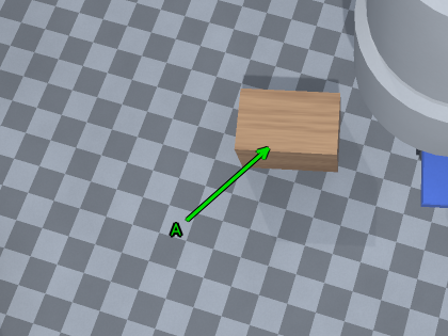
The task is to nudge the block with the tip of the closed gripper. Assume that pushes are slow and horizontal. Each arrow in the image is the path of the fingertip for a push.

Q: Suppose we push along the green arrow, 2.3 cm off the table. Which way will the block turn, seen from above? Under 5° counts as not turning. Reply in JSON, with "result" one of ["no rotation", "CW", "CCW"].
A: {"result": "CW"}
